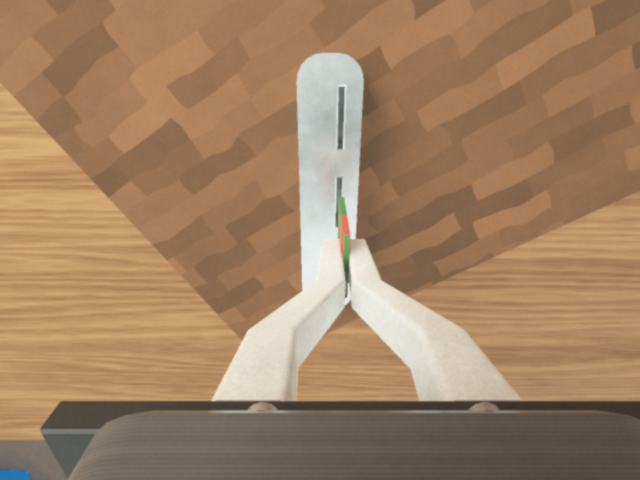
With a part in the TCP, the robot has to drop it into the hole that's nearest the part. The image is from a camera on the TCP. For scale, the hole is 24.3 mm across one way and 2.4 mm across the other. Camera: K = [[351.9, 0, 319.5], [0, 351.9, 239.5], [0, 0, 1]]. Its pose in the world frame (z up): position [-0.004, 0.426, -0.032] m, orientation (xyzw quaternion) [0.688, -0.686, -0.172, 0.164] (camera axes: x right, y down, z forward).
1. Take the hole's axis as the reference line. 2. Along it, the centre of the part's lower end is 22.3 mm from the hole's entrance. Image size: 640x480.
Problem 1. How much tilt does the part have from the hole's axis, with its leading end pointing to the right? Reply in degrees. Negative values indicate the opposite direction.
-1

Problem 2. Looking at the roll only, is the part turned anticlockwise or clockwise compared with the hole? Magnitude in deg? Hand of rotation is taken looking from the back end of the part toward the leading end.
0°

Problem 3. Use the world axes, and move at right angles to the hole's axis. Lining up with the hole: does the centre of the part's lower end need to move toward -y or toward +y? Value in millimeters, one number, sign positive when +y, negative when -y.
-0.1

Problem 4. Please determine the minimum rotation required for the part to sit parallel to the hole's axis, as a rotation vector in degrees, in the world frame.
[-1, 0, 0]

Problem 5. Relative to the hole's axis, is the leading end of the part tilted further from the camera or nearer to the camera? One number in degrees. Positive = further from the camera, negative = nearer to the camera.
0

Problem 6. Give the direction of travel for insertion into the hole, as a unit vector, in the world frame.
[0.00, 0.00, -1.00]

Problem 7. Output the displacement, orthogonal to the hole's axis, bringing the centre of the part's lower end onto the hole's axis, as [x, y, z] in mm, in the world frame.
[0.1, -0.1, 0.0]
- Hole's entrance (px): (338, 204)
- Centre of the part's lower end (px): (340, 225)
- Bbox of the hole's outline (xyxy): [335, 178, 342, 228]
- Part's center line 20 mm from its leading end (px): (343, 249)
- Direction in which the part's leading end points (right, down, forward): [0.00, -0.46, 0.89]
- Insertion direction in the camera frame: [0.01, -0.46, 0.89]
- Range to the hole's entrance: 16.1 cm
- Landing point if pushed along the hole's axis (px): (338, 204)
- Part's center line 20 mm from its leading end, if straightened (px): (342, 249)
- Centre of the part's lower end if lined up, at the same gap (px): (340, 224)
